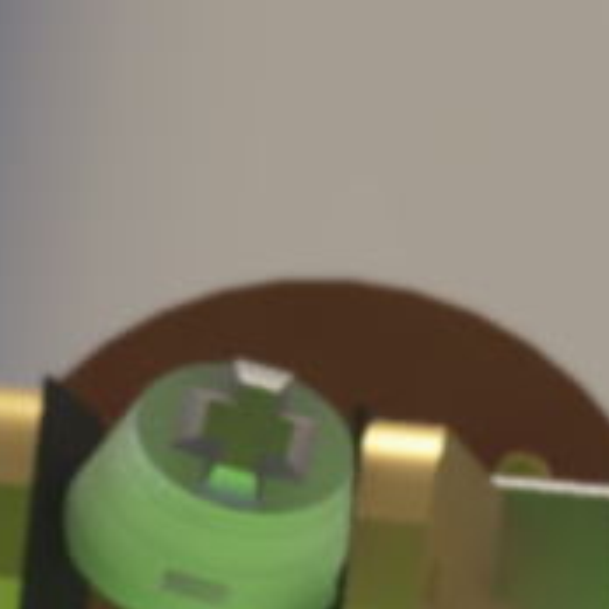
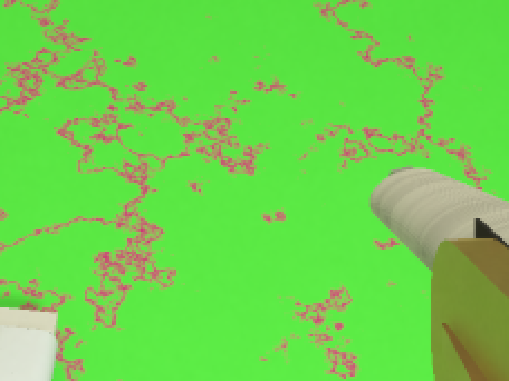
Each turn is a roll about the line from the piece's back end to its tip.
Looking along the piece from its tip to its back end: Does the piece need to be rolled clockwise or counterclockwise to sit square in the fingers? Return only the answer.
Counterclockwise

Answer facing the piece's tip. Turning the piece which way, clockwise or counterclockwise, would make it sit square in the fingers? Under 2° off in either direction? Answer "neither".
Counterclockwise

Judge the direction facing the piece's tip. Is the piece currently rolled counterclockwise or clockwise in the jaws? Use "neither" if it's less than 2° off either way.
Clockwise

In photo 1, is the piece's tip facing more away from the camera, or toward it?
Toward
